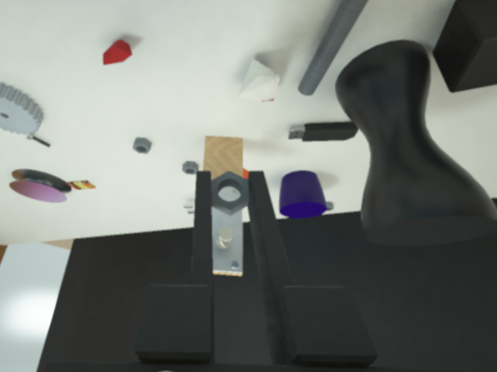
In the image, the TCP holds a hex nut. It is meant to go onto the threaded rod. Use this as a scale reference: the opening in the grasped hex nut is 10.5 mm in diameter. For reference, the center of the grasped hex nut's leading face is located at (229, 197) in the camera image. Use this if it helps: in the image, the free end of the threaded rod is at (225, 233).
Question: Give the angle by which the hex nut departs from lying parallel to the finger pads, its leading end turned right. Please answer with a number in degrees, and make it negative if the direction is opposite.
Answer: +3
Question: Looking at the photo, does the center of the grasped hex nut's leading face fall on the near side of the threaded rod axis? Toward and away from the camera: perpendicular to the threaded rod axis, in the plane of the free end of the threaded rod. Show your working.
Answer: Leading end at (229, 197), threaded rod at (225, 233)
Gap along the axis ≈ 63.9 mm
Pushed straight on, it lands at (219, 235)
Its miss has a component of 3.3 px to the near side
Scale that way ≈ 1.41 px/mm
Offset = 3.3 / 1.41 = 2.3 mm
Answer: yes
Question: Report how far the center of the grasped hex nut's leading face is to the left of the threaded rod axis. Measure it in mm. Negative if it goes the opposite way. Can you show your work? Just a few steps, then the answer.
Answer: Leading end at (229, 197), threaded rod at (225, 233)
Gap along the axis ≈ 63.9 mm
Pushed straight on, it lands at (219, 235)
Its miss has a component of 5.9 px left
Scale that way ≈ 1.47 px/mm
Offset = 5.9 / 1.47 = 4.0 mm
Answer: +4.0
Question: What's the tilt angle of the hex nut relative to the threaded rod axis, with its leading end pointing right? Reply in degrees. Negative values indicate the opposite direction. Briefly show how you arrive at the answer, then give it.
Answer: Leading end at (229, 197)
10 mm back along its center line: (229, 188)
If it were straight, that would be at (231, 187)
The difference has a component of 1.6 px left
At about 2.38 px/mm, that's 1.6 / 2.38 = 0.7 mm
Its tail end leans asin(0.7 / 10) = 4° that way, so its leading end points right
Answer: +4
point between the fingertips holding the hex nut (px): (228, 183)
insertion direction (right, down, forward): [0.00, 0.42, 0.91]
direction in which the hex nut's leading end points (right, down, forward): [0.09, 0.38, 0.92]
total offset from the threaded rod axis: 4.7 mm
